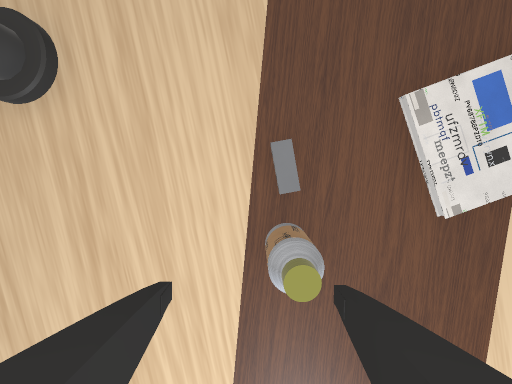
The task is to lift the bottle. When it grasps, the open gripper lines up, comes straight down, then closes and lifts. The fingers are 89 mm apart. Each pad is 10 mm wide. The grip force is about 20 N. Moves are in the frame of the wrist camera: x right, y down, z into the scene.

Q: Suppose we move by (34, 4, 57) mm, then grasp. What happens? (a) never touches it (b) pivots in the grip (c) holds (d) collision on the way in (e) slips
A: c

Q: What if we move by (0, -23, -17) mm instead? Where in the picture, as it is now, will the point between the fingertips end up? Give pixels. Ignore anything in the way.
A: (252, 257)

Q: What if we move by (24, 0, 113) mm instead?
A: (280, 250)
